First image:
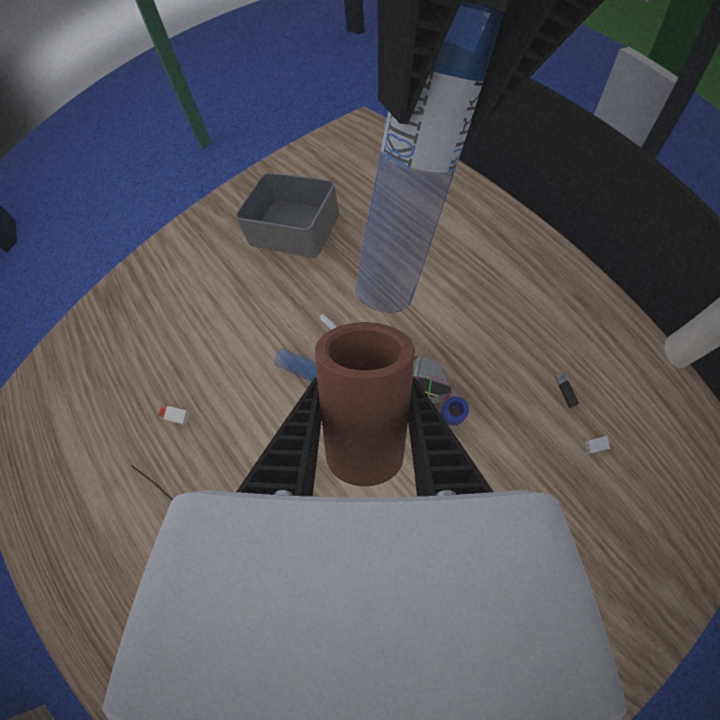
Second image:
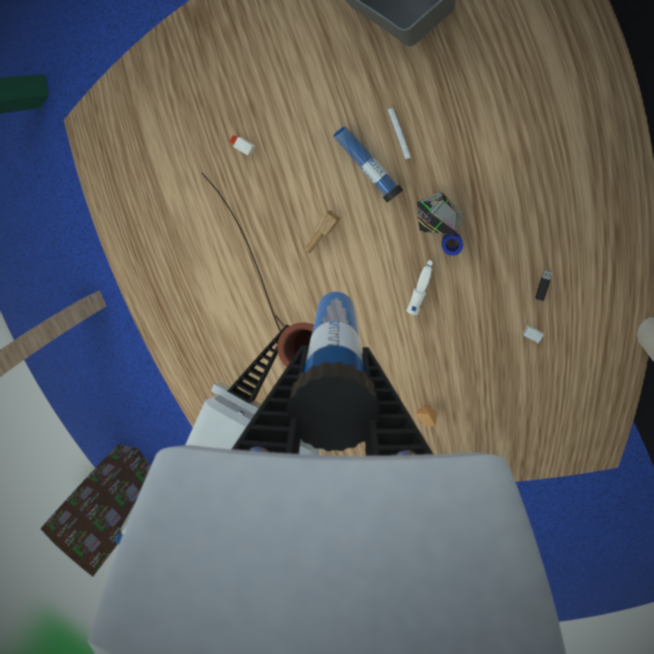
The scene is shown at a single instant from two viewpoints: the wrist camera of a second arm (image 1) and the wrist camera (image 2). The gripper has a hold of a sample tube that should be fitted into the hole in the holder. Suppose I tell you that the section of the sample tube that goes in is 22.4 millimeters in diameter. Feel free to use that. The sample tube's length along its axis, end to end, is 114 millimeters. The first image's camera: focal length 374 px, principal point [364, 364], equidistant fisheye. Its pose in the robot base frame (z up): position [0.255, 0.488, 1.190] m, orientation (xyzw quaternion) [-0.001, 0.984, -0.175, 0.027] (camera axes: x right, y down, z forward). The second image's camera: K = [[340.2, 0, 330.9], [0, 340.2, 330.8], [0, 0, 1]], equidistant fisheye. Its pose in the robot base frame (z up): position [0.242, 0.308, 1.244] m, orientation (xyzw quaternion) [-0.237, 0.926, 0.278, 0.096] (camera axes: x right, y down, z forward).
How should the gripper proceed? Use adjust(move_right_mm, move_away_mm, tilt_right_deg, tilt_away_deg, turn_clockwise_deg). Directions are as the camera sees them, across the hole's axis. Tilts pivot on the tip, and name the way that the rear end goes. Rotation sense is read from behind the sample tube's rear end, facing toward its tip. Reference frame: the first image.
adjust(-6.3, -31.0, -9, 18, 0)
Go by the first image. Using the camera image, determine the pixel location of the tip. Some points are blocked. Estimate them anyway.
[383, 293]
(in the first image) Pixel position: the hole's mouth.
[364, 346]
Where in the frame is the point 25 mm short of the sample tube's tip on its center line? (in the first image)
[397, 241]
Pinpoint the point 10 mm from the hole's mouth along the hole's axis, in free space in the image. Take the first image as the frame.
[364, 319]
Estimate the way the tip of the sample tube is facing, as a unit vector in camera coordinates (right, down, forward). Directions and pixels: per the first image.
[-0.15, 0.58, 0.80]
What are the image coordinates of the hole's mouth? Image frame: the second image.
[302, 348]
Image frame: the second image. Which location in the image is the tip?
[335, 309]
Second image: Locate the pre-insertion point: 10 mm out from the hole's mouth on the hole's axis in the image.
[301, 348]
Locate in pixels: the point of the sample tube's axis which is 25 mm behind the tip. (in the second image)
[335, 322]
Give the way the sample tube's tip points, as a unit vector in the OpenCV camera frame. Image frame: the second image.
[0.02, -0.34, 0.94]
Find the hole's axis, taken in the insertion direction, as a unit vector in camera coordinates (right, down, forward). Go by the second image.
[0.01, 0.00, 1.00]
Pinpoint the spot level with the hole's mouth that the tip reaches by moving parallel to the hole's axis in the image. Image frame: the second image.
[335, 309]
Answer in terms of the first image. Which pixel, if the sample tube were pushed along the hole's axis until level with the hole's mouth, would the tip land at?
[383, 302]
